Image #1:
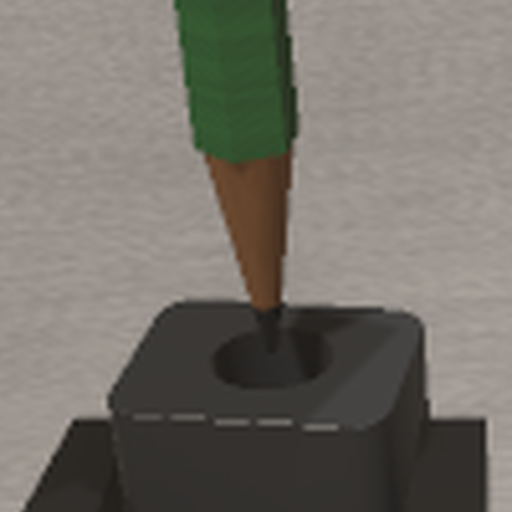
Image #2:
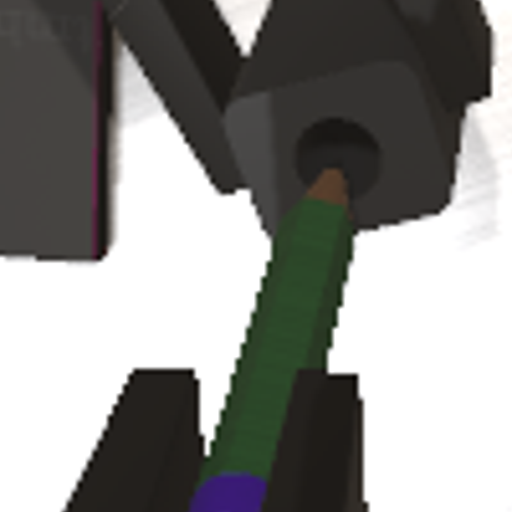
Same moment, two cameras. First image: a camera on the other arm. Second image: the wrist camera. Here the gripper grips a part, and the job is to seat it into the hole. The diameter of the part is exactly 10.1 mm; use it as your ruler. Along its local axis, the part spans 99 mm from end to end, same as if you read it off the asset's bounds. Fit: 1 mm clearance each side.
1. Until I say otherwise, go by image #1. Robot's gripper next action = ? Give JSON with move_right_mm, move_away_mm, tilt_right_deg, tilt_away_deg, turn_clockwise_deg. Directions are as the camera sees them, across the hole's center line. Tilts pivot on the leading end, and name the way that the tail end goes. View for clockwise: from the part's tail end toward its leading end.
{"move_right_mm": 0.0, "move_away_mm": 0.0, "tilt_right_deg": 0, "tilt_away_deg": 0, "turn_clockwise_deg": 0}
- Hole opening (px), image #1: (272, 358)
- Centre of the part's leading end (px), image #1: (272, 351)
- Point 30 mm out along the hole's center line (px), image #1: (239, 70)
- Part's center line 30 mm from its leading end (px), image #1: (238, 62)
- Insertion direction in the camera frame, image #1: [0.01, 0.82, 0.58]
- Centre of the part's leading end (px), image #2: (337, 162)
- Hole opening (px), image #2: (338, 160)
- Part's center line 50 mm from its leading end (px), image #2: (291, 331)
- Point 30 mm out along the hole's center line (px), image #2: (312, 254)
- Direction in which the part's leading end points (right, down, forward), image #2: [0.00, -0.55, 0.84]
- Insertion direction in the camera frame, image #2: [0.00, -0.55, 0.84]
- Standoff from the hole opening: 0.7 mm
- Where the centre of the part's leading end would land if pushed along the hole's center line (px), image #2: (338, 160)
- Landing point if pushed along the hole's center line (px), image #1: (272, 358)
